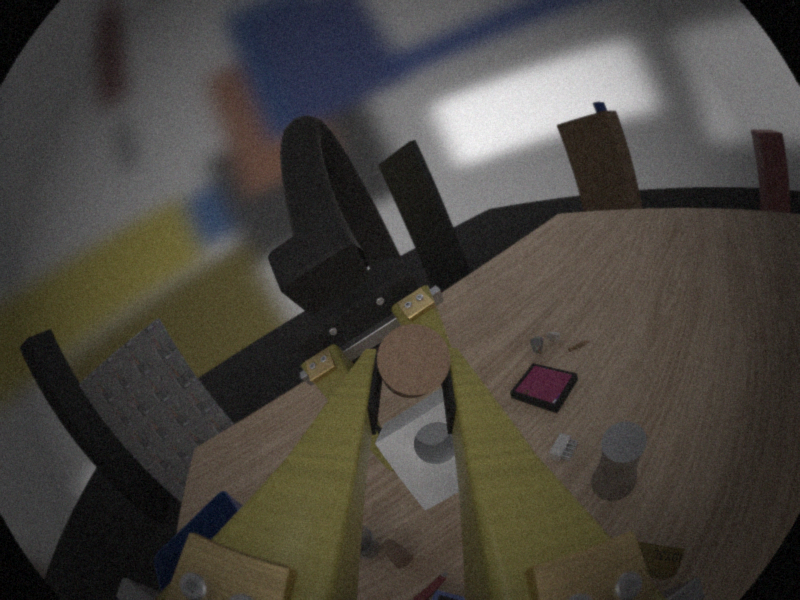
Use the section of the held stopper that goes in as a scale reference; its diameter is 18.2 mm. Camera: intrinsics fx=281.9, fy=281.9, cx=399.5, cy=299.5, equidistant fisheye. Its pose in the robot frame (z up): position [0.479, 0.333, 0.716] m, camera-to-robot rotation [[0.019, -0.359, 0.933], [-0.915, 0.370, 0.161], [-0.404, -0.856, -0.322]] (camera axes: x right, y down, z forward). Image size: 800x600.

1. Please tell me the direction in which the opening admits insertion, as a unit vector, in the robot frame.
[0.83, 0.20, -0.52]
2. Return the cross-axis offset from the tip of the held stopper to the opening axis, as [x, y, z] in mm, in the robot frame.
[-16.3, -1.5, -26.5]
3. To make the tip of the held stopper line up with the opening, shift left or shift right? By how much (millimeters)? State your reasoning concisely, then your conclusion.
Tip at [407, 377], opening at [436, 443]
Gap along the axis ≈ 12.6 mm
Pushed straight in, it lands at [407, 375]
Its miss has a component of 29.1 px left
Scale that way ≈ 2.48 px/mm
Offset = 29.1 / 2.48 = 11.7 mm
Final answer: right, 11.7 mm
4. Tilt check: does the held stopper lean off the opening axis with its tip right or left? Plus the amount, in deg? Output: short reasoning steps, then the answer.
Tip at [407, 377]
20 mm back along its center line: [411, 365]
If it were straight, that would be at [406, 380]
The difference has a component of 5.0 px right
At about 3.45 px/mm, that's 5.0 / 3.45 = 1.4 mm
Its rear end leans asin(1.4 / 20) = 4° that way, so its tip points left
Final answer: left, 4°
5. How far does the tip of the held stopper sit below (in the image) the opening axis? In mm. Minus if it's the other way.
-28.8
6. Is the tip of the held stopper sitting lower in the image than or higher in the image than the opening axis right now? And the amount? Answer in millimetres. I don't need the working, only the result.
higher, 28.8 mm
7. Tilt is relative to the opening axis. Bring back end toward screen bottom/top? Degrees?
Toward screen bottom, 12°
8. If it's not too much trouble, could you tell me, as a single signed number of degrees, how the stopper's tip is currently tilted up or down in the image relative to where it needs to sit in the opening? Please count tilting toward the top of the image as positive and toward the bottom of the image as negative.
-12°
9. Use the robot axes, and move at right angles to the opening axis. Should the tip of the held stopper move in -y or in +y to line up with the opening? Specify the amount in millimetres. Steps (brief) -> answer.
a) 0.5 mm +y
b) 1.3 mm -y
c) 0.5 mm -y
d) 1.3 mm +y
Move right ≈ 11.7 mm, along [-0.01, -0.92, -0.38]
Move down in the image ≈ 28.8 mm, along [-0.56, 0.33, -0.76]
y: 11.7 × -0.92 + 28.8 × 0.33 = -1.3 mm
Final answer: b
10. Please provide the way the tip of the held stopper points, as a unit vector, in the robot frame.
[0.69, 0.33, -0.64]
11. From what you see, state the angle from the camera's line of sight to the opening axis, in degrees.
17°
